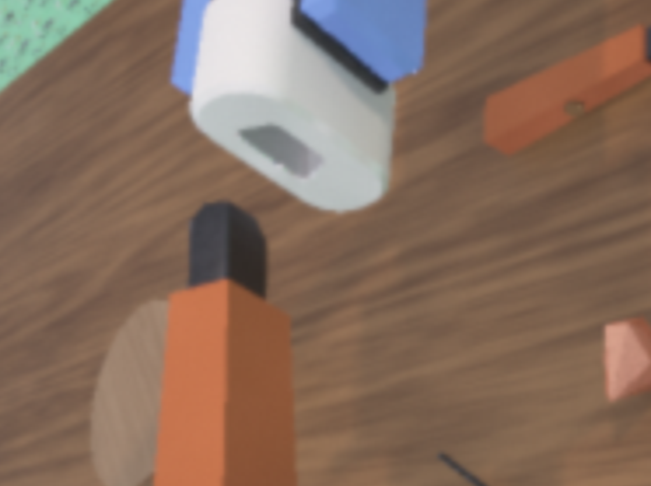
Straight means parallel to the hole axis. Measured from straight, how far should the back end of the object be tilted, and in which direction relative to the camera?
4°, toward the camera
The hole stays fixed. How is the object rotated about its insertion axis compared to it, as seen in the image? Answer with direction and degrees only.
clockwise 10 degrees
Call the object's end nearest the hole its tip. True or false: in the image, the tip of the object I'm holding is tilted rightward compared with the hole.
False
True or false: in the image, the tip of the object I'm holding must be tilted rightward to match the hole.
True
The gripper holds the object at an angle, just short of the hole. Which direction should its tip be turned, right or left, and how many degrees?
Right, 5 degrees
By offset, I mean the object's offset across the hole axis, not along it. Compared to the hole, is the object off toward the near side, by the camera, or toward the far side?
Toward the near side, 4.7 mm.
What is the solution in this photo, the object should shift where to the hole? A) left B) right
B
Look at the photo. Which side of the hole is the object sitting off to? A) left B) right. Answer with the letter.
A
